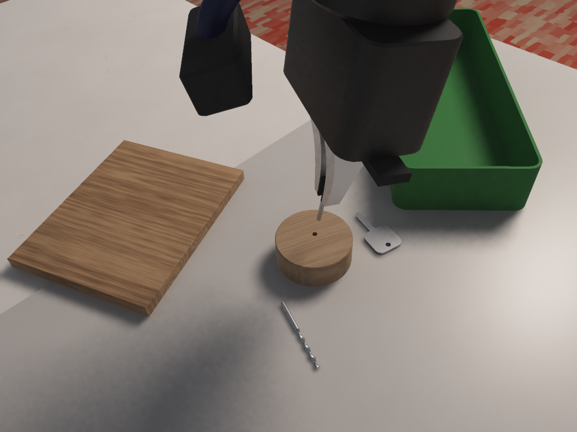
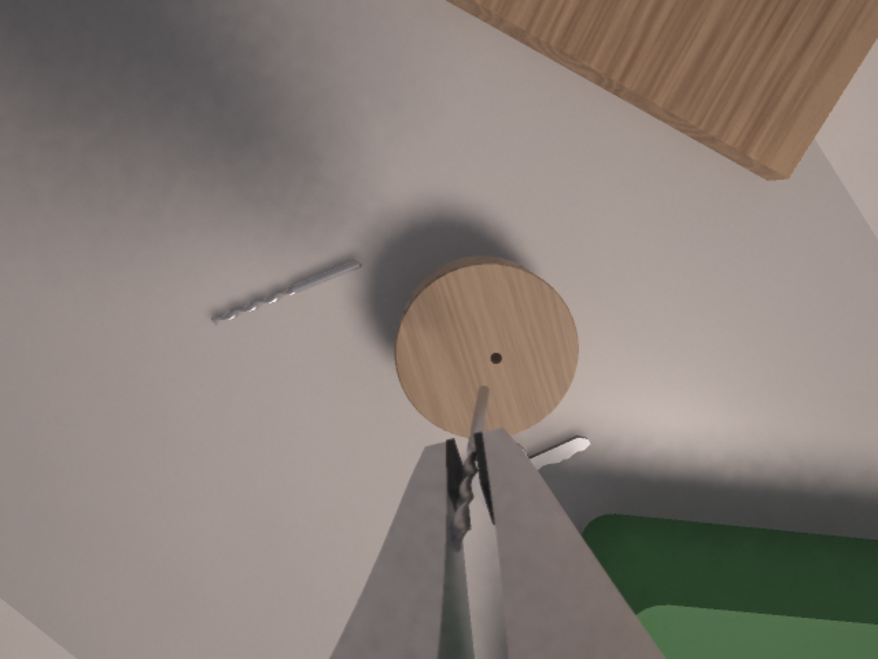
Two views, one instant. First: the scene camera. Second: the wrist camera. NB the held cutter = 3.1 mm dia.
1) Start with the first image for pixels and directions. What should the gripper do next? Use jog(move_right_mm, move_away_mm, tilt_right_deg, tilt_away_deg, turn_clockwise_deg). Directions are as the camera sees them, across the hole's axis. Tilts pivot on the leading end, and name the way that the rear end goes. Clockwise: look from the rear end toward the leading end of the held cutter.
jog(-2.7, 5.4, -8, 9, 0)
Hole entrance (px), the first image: (314, 234)
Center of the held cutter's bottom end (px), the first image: (318, 219)
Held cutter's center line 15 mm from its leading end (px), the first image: (321, 206)
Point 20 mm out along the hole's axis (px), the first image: (314, 215)
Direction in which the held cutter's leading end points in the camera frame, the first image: [-0.08, 0.56, 0.83]
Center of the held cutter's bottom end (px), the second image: (484, 390)
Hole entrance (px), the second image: (496, 358)
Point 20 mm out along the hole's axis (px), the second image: (505, 380)
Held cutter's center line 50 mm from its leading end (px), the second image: (460, 526)
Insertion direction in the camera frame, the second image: [0.00, -0.23, 0.97]
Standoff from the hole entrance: 0.0215 m
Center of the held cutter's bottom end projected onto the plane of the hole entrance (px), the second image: (477, 365)
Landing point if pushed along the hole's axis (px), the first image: (318, 239)
